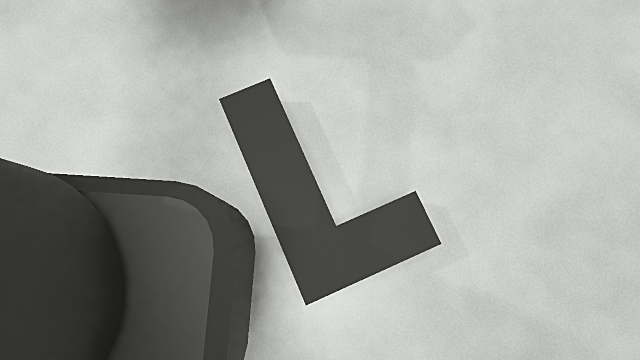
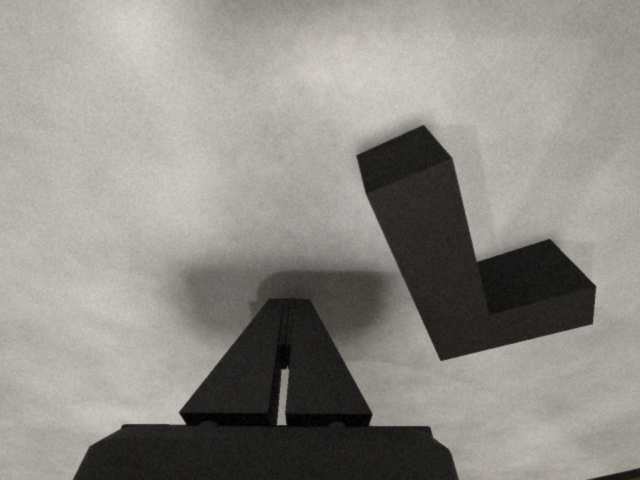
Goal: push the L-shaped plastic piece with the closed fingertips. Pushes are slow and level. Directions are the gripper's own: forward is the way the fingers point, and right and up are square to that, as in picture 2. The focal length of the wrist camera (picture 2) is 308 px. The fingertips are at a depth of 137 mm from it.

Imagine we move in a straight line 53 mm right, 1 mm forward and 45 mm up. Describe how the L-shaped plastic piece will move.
It slides, and turns clockwise by about 25° (seen from above).

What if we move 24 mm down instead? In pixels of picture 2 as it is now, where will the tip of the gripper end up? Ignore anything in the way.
(292, 340)
